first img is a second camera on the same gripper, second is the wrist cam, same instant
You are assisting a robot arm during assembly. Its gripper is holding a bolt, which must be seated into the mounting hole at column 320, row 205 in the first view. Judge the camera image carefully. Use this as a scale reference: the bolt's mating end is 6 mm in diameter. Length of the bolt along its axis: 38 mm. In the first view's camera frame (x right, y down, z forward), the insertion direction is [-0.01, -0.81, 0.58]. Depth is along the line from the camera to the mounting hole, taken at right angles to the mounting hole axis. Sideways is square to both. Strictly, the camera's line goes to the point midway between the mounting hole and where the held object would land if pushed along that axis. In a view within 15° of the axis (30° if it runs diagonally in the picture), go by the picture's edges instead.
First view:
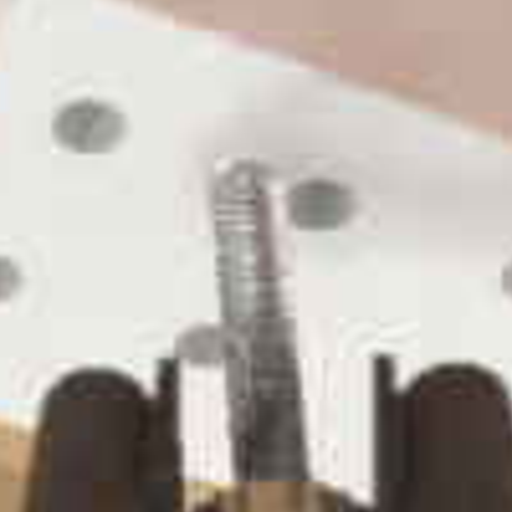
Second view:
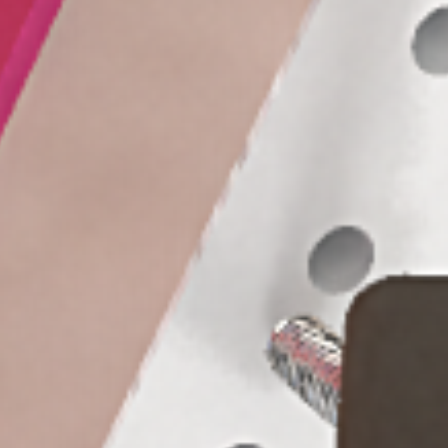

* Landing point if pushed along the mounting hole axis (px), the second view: [288, 336]
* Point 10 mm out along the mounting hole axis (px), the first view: [323, 301]
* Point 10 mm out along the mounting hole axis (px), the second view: [395, 310]
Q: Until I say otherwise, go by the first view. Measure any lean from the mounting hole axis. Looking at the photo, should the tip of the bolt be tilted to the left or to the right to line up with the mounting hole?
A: To the right.
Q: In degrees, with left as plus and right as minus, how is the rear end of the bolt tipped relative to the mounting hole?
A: -3°
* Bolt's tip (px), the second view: [296, 345]
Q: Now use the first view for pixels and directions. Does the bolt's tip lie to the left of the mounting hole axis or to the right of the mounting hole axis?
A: Left
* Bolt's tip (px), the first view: [246, 180]
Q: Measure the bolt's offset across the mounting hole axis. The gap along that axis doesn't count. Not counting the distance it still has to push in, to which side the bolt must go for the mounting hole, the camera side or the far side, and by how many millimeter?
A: To the far side, 5.0 mm.
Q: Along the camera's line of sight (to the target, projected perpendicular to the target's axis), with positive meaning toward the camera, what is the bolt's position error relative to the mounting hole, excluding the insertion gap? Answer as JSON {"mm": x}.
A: {"mm": 5.0}
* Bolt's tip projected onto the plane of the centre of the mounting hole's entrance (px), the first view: [245, 165]
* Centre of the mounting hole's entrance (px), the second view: [341, 260]
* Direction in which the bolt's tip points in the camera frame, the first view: [-0.07, -0.81, 0.58]
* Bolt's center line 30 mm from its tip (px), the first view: [272, 486]
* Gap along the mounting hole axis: 1.6 mm
